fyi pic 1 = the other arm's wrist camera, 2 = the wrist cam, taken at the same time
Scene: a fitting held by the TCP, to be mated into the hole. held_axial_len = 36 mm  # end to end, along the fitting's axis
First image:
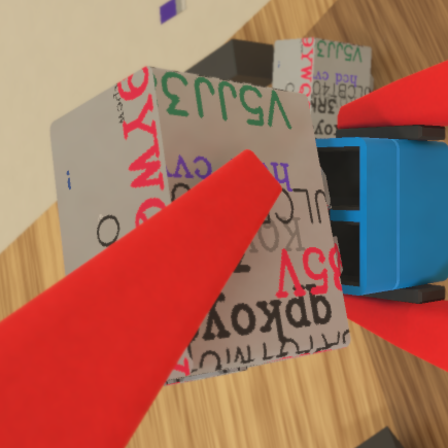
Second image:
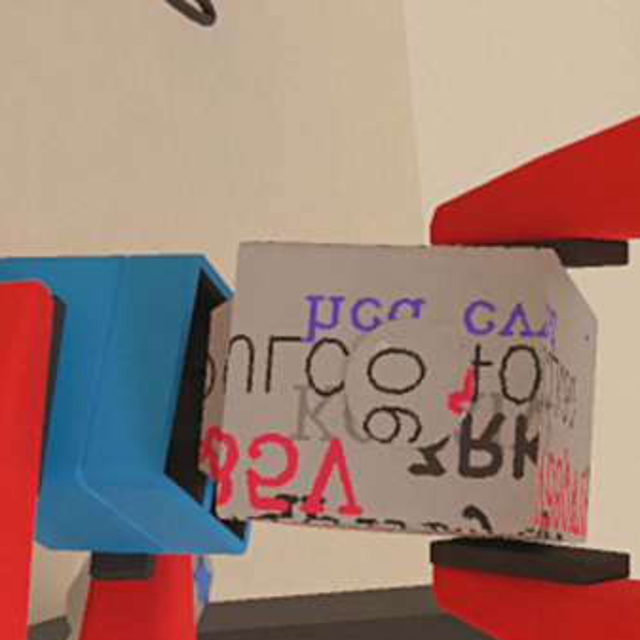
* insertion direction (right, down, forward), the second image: [-0.98, 0.00, 0.20]
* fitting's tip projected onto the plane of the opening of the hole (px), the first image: (310, 232)
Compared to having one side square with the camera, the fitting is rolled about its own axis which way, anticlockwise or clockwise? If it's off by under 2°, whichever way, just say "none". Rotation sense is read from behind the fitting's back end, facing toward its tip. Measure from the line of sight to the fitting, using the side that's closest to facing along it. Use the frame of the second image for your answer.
clockwise
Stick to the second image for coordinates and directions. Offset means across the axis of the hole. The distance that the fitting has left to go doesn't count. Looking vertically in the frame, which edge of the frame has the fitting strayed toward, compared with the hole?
The top edge
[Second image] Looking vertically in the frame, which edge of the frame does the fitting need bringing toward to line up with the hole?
The bottom edge
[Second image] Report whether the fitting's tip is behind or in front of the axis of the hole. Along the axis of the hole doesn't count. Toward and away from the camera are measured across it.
in front
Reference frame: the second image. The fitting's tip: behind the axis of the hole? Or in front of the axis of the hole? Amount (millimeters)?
in front, 3.0 mm
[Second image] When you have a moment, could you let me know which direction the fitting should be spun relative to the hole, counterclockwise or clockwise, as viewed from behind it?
Clockwise
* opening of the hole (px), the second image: (222, 409)
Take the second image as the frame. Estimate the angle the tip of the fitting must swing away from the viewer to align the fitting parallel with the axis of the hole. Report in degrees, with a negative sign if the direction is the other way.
2.0
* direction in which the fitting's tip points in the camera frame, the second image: [-0.98, -0.04, 0.17]
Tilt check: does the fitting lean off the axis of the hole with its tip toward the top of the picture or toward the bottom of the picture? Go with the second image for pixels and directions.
up
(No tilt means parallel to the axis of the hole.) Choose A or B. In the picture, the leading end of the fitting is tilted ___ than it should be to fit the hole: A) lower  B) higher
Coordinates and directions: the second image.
B
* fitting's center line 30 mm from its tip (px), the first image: (151, 235)
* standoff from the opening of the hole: 2.3 mm
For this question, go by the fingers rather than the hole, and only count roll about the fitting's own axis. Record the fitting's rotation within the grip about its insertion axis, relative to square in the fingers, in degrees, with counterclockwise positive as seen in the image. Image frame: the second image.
-8.8°
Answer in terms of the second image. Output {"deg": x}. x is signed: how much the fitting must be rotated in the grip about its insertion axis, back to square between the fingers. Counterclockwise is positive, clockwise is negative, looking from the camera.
{"deg": 8.8}
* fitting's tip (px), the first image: (300, 233)
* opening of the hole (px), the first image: (309, 214)
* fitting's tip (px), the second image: (232, 398)
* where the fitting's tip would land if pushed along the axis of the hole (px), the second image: (211, 398)
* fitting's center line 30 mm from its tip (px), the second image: (511, 410)
